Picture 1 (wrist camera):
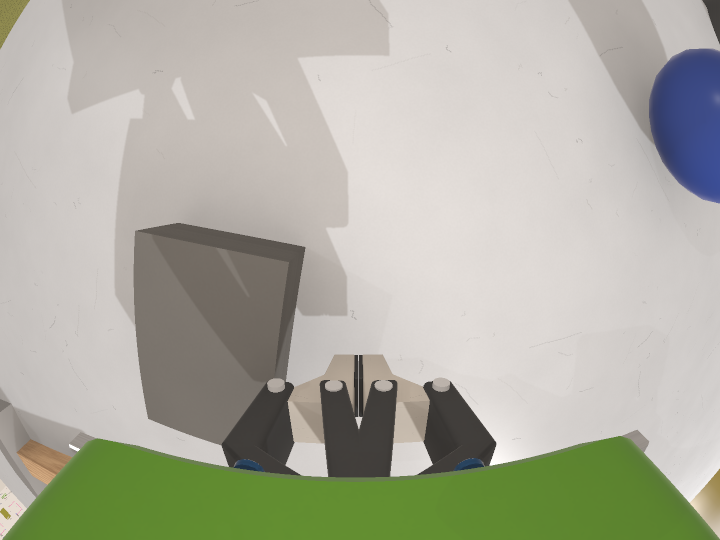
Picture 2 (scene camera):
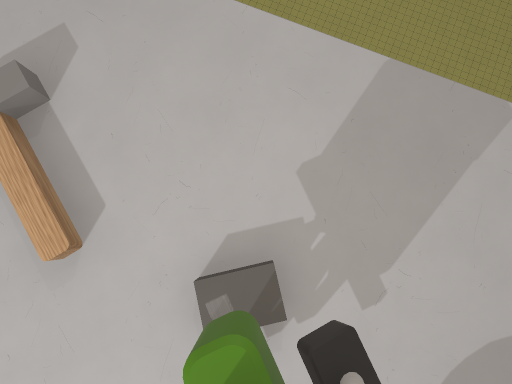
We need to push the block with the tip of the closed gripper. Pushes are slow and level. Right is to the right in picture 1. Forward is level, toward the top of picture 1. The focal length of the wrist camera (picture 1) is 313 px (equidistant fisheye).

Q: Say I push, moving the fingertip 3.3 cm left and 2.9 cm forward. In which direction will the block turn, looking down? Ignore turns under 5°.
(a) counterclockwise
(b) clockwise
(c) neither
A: a

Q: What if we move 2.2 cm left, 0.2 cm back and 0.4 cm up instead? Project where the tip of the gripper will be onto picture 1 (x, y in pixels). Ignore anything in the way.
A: (291, 384)

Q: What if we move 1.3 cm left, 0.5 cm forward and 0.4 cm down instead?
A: (318, 353)
